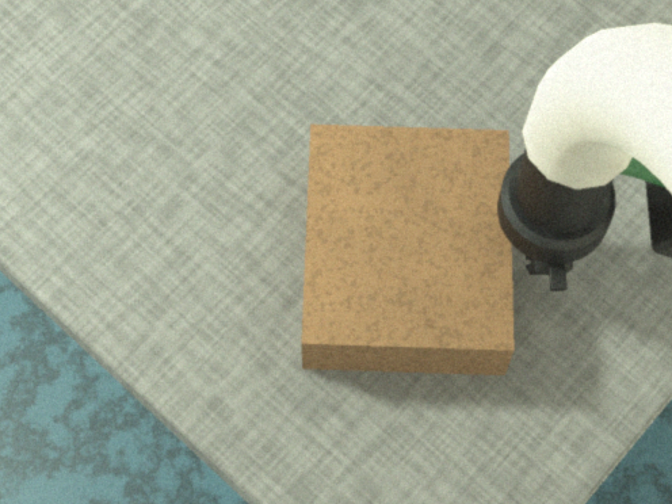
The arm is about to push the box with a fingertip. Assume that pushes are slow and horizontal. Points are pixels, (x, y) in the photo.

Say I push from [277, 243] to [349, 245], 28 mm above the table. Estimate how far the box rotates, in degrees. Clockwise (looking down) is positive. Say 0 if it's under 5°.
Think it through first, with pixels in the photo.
In the photo, it goes mostly right.
The center of mass is at [406, 248].
The push's line passes through the center of mass.
Pushing right, through the center of mass, slides it with almost no turn.
Answer: 0
